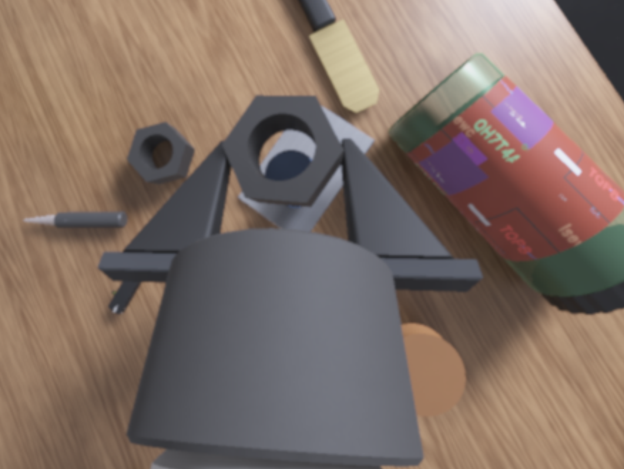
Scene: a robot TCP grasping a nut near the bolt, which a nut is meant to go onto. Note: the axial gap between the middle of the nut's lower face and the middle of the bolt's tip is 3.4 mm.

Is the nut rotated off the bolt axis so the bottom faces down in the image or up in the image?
Down
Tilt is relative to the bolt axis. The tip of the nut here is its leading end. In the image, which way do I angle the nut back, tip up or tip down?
Tip up
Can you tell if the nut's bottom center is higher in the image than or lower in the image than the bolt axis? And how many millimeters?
Higher, 6.6 mm
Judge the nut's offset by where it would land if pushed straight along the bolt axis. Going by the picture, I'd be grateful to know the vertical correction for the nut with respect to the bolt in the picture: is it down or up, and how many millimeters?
Down, 6.6 mm
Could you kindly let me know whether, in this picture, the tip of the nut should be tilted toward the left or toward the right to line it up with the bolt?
The tip should be tilted toward the left.
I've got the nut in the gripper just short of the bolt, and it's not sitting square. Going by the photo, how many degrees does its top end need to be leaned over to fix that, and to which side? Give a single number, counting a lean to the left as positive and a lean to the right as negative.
-6°
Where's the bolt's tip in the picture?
[290, 175]
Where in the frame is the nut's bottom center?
[288, 159]
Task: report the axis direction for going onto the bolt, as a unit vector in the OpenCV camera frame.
[0.10, 0.08, 0.99]
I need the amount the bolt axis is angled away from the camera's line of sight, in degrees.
7 degrees
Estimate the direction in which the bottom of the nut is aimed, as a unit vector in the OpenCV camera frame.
[0.20, 0.14, 0.97]
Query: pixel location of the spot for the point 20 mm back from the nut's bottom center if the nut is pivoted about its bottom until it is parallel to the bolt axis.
[286, 149]
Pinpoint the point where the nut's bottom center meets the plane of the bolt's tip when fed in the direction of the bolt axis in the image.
[289, 160]
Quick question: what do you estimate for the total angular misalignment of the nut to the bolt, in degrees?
7 degrees
